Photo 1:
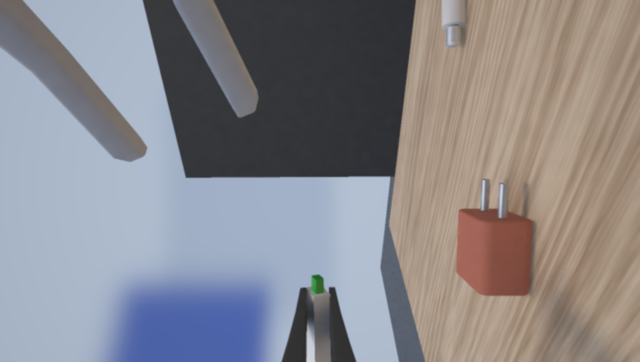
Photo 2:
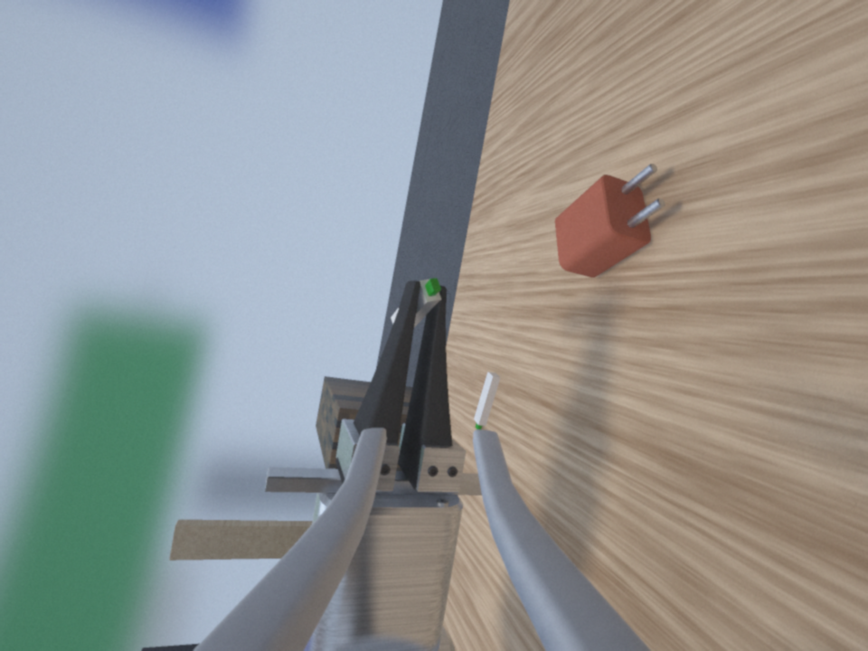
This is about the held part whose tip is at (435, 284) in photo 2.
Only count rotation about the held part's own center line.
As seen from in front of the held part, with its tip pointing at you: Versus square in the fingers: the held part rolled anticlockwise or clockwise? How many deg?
Anticlockwise, 21°
